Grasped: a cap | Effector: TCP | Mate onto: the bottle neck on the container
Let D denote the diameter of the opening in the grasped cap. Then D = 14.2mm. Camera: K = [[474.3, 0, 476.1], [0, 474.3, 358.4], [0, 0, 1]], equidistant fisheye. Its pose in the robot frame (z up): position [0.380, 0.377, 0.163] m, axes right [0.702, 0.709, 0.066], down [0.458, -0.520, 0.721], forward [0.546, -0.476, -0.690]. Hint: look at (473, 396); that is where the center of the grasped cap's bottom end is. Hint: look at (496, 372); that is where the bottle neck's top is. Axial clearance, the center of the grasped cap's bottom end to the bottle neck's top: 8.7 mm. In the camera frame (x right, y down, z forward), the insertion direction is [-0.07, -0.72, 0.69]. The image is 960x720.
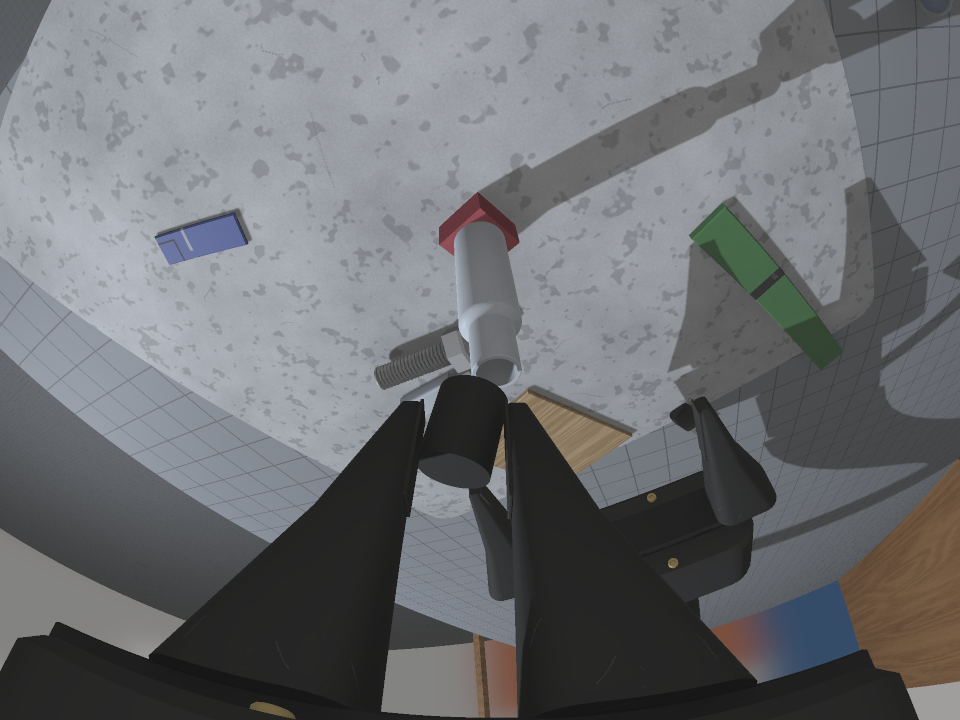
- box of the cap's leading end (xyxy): [440, 374, 508, 416]
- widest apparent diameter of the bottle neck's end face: 51 px
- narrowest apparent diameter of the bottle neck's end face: 34 px
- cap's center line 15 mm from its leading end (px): (459, 446)
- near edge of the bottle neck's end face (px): (495, 355)
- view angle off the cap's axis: 56°
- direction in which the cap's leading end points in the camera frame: [0.22, -0.75, 0.62]
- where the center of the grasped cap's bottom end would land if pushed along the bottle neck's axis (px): (471, 370)

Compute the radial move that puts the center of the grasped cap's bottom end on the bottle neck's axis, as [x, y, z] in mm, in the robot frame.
[5.7, 3.9, 0.0]

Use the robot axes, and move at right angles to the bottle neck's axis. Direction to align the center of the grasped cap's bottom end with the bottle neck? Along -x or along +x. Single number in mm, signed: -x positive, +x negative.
-6

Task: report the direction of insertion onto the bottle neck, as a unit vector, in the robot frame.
[0.00, 0.00, -1.00]

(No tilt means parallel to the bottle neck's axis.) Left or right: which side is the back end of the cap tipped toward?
Left

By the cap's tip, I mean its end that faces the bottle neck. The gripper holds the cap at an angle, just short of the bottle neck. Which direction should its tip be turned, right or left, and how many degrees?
Left, 17 degrees

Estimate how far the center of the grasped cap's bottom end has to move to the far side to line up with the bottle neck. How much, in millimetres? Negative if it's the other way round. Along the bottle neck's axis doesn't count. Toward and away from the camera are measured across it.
2

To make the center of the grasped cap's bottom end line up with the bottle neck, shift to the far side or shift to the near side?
far side

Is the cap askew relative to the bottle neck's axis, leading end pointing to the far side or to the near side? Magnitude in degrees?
3° to the near side

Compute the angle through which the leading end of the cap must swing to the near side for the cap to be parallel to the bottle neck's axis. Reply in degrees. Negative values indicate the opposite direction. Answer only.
-3
